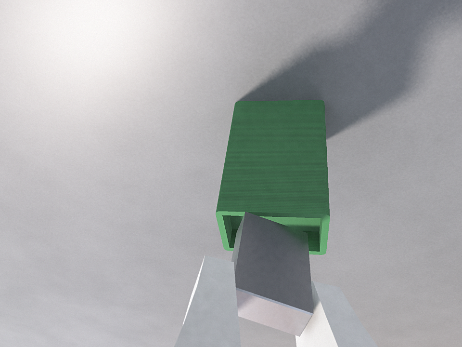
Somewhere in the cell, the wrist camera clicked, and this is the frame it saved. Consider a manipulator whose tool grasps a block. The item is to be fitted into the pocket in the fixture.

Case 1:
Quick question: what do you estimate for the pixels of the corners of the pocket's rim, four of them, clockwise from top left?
(222, 215), (322, 218), (319, 251), (229, 247)
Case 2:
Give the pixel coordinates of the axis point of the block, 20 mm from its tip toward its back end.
(268, 296)
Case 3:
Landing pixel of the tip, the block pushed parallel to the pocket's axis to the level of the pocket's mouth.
(272, 221)
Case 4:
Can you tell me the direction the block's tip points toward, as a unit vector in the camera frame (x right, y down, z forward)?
[0.12, -0.45, 0.88]
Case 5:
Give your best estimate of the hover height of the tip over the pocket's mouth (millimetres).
2.9 mm
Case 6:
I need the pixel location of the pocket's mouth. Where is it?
(272, 234)
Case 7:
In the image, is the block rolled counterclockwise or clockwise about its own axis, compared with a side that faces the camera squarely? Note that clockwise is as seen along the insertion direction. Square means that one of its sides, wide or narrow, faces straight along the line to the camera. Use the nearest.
Clockwise
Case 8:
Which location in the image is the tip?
(271, 232)
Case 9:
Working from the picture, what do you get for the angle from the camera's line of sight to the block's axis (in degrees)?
34.8°
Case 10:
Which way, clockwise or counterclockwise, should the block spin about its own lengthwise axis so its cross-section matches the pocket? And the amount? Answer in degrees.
Counterclockwise, 22.2°
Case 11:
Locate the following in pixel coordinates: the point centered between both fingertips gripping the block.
(264, 287)
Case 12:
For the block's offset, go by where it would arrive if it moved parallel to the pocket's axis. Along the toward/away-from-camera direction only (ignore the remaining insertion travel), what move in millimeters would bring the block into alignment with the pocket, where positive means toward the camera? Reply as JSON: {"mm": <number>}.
{"mm": -5.2}
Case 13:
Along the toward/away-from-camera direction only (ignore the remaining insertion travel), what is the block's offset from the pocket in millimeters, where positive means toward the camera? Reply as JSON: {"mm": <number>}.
{"mm": 5.2}
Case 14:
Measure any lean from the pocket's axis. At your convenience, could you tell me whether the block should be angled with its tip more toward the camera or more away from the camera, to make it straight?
Toward
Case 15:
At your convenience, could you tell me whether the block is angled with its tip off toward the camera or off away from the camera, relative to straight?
Away
